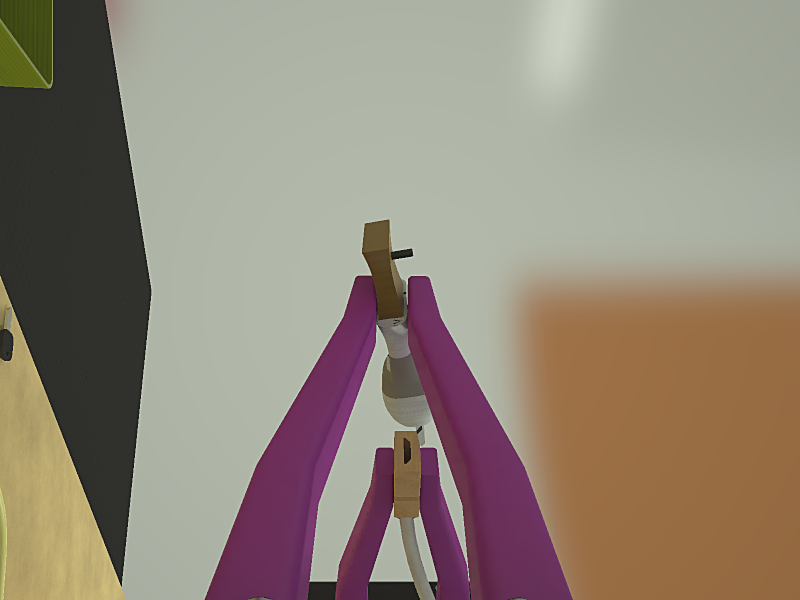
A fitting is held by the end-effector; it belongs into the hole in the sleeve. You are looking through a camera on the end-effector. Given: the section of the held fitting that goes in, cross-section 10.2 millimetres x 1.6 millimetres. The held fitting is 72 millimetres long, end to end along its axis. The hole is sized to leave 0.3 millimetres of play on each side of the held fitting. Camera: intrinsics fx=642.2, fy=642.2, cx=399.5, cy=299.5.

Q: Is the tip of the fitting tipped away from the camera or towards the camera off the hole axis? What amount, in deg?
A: Towards, 1°
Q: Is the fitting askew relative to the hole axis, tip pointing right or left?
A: Right
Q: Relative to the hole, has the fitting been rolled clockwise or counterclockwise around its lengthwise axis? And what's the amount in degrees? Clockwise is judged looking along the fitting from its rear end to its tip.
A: 0°
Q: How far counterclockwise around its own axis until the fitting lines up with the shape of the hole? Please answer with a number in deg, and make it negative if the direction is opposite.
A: 0
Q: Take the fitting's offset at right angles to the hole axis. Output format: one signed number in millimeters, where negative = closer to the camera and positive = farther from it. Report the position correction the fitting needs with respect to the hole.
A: -1.5
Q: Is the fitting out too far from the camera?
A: Yes
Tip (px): (423, 438)
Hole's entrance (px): (407, 450)
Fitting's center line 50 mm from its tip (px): (392, 306)
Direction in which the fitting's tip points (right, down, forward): [0.18, 0.82, 0.54]
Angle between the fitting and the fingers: 92°
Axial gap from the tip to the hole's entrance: 4.3 mm
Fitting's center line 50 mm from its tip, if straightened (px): (429, 306)
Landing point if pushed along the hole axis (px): (422, 447)
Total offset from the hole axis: 5.0 mm
